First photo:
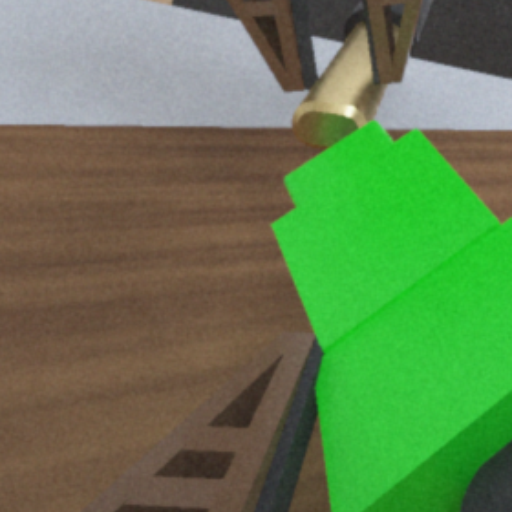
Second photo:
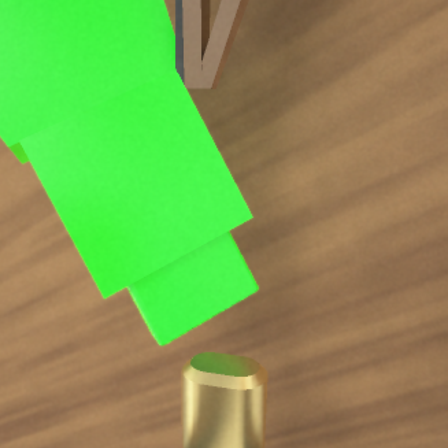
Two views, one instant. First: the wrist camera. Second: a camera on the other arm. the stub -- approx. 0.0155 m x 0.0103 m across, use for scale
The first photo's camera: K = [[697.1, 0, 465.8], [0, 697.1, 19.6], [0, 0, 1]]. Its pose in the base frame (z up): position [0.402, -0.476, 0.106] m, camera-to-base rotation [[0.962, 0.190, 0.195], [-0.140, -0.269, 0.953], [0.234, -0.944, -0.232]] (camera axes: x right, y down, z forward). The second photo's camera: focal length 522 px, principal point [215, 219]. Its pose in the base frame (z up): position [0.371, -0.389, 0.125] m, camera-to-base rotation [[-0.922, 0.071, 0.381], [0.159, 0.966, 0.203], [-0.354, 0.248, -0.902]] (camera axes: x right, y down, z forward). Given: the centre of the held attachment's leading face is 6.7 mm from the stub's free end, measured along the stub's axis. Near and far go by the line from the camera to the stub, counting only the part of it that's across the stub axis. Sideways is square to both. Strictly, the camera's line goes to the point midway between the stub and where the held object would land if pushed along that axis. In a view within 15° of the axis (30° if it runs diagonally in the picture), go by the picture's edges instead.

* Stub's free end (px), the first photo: [327, 129]
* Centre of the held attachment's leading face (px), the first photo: [346, 174]
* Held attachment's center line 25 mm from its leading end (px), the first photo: [395, 252]
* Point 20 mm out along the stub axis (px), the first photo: [301, 176]
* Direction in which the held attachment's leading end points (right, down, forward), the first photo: [-0.46, -0.33, 0.82]
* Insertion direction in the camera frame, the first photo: [0.04, -0.26, 0.97]
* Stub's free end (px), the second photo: [224, 363]
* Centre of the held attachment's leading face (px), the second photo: [203, 313]
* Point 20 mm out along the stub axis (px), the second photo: [227, 257]
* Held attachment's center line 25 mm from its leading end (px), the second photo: [141, 195]
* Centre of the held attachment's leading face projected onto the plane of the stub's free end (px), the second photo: [203, 345]
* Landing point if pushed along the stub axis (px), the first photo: [353, 158]
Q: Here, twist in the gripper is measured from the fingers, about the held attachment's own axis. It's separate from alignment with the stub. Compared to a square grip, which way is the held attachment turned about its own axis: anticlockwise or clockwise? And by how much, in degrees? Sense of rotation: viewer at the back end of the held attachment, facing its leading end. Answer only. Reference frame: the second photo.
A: 23.3° anticlockwise
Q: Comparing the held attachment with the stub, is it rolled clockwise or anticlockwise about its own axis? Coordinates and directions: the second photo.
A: Anticlockwise
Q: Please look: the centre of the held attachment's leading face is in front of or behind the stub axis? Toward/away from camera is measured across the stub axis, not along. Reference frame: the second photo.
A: Behind
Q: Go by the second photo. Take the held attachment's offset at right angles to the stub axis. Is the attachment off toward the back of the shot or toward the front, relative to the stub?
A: Toward the back
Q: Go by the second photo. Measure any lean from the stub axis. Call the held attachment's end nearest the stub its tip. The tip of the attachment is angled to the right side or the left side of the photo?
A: It is angled to the right side.
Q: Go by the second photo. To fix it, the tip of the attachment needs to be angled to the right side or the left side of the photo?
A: It needs to be angled to the left side.
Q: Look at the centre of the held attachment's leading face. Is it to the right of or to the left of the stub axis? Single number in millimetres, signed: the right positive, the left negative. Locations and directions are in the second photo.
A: -4
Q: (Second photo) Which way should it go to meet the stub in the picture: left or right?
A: Right
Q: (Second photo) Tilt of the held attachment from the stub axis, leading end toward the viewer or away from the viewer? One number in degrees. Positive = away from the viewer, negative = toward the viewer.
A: -11.0
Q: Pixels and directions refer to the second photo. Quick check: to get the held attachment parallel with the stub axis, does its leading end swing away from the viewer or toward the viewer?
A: Away
